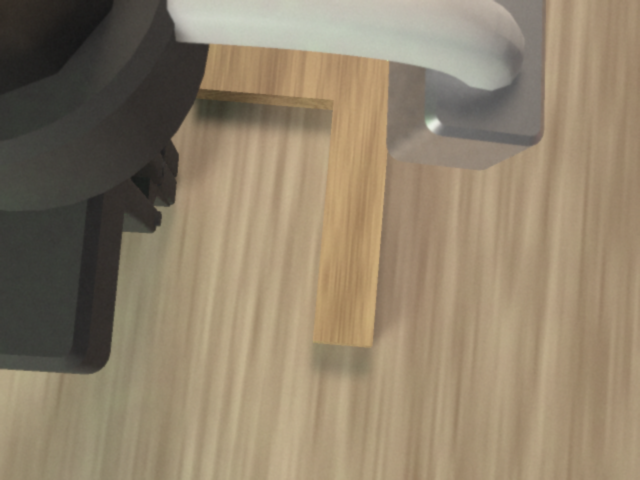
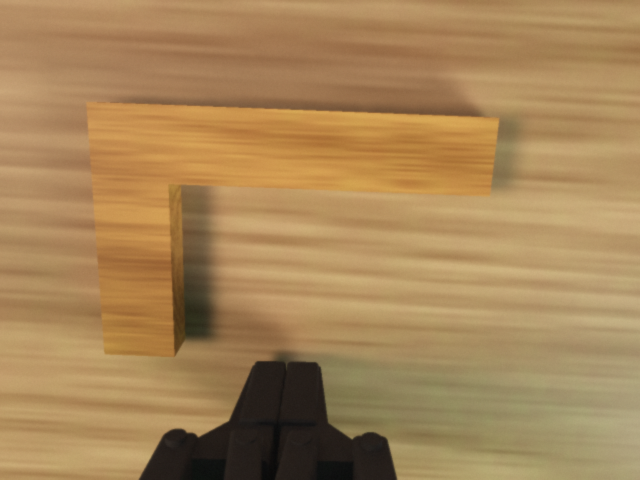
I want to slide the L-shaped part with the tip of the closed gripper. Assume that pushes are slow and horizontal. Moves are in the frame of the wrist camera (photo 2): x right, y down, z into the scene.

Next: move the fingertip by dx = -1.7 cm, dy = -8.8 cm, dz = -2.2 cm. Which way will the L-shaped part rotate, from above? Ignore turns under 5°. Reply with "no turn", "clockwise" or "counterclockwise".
no turn
